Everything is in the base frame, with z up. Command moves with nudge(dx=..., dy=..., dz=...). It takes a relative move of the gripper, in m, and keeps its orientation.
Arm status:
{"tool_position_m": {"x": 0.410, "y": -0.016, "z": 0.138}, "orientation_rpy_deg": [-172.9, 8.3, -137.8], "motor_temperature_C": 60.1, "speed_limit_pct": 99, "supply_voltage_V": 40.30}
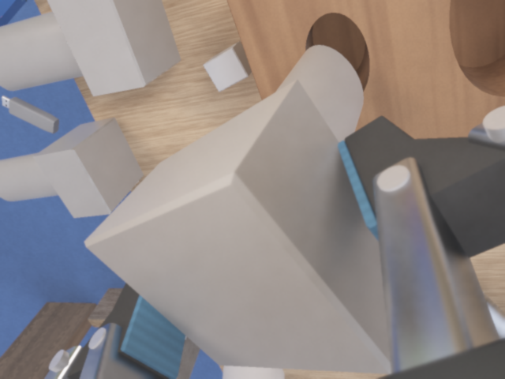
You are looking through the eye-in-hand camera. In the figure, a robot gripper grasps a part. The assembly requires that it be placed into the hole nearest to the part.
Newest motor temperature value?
60.1 C
